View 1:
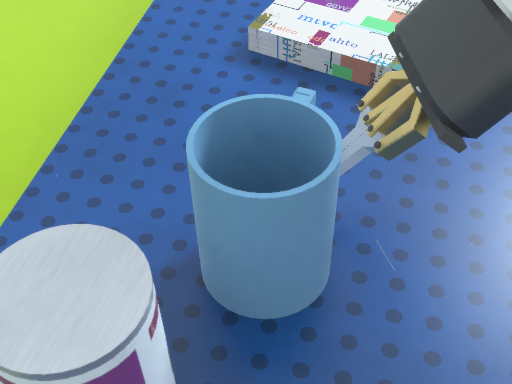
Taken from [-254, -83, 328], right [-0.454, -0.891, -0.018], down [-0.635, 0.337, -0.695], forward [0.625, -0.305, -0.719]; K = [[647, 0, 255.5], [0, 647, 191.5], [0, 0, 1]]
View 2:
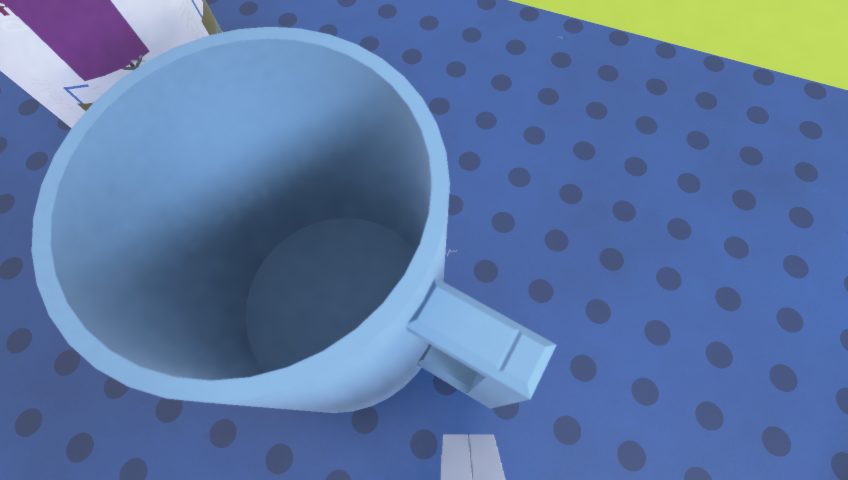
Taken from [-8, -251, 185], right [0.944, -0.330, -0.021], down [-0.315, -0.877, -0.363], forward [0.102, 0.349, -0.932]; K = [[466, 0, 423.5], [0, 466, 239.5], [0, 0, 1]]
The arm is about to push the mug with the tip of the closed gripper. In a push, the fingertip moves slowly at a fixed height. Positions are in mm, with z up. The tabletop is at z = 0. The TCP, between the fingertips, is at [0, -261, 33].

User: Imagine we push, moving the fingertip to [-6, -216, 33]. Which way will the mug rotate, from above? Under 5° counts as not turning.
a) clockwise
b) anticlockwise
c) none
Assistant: b

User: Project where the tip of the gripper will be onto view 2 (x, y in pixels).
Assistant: [402, 310]

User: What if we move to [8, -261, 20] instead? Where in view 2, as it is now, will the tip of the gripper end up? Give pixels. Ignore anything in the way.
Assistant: [488, 435]

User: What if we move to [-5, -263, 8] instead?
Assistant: [454, 454]

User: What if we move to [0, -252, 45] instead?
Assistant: [459, 416]
